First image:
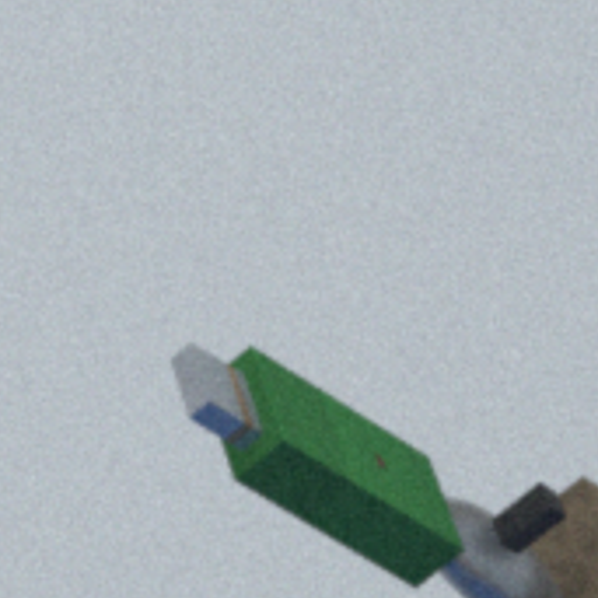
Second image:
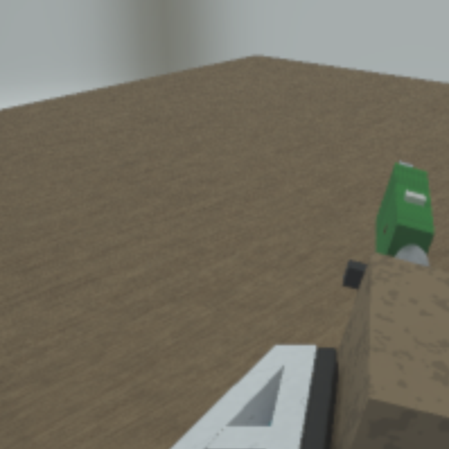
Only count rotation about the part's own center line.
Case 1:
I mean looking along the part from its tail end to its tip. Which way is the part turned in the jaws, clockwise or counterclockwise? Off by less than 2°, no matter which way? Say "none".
clockwise

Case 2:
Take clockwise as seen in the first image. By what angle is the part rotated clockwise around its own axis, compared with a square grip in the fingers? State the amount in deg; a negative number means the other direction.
-17

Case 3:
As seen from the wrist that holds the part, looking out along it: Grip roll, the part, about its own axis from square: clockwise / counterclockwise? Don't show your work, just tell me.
clockwise

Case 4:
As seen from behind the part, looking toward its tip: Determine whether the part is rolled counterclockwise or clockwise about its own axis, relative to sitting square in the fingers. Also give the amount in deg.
17° clockwise
